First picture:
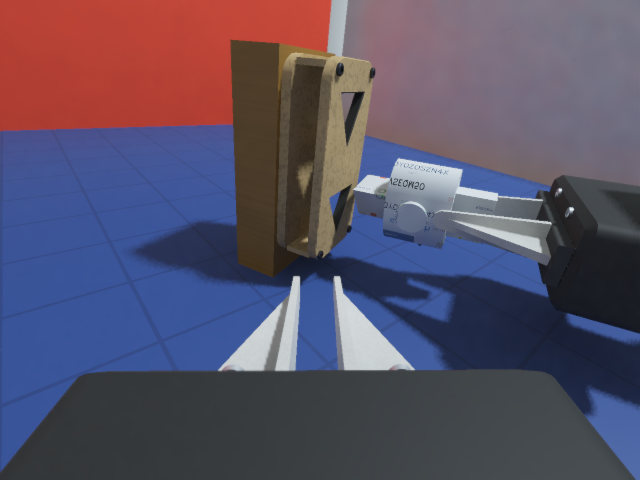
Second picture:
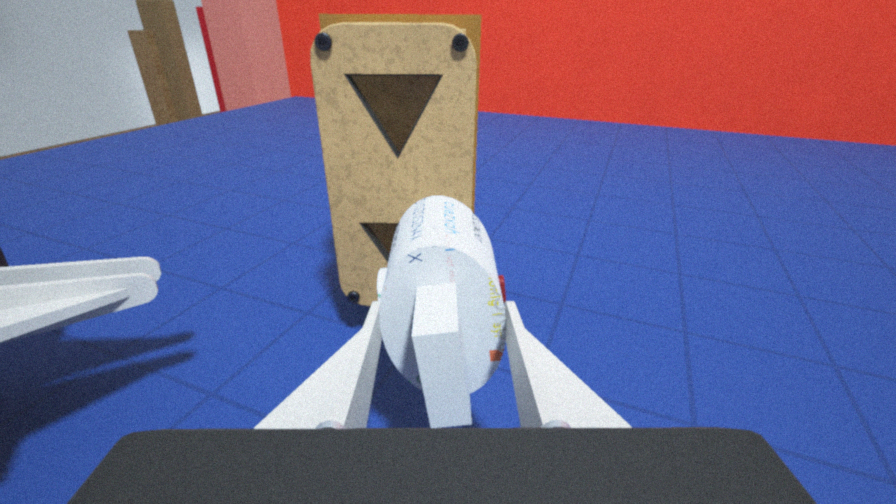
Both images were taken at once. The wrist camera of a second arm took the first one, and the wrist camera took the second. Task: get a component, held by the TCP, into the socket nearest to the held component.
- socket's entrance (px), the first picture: (339, 205)
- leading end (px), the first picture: (359, 192)
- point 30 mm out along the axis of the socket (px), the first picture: (385, 217)
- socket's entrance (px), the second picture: (402, 244)
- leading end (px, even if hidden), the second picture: (443, 240)
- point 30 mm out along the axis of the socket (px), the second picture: (393, 284)
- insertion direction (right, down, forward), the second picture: [0.01, -0.47, 0.88]
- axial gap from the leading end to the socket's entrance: 6 mm
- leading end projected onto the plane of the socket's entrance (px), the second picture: (444, 233)
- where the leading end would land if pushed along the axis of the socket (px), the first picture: (351, 190)
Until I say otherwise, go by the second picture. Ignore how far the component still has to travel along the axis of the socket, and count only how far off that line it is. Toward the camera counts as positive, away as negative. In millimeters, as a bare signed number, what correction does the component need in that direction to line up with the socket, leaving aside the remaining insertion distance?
-8
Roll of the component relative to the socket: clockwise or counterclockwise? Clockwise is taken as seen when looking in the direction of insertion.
counterclockwise
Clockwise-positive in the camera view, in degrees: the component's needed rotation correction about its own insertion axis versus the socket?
8°
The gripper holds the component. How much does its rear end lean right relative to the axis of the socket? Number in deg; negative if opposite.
1
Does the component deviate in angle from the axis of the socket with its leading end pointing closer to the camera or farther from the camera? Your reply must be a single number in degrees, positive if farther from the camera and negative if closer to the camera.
2
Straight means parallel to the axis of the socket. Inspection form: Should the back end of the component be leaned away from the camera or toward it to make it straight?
The back end should be leaned 2° away from the camera.
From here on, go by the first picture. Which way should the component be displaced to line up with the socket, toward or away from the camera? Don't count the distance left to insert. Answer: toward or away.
toward
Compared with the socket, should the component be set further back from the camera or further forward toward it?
Further forward
